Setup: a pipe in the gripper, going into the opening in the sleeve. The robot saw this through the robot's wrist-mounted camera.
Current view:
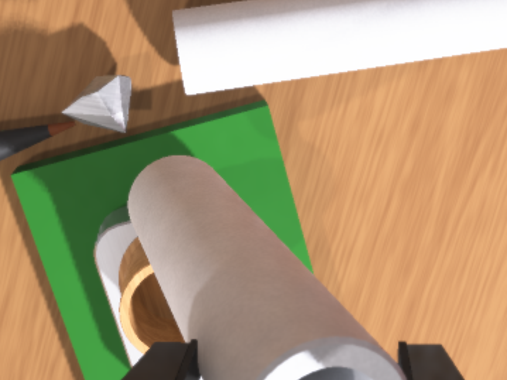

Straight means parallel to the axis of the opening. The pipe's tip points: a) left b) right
a
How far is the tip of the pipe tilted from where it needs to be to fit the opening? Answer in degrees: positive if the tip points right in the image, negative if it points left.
-10°
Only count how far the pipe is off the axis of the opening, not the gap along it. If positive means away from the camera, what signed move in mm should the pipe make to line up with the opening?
+34 mm
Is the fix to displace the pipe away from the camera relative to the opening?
Yes
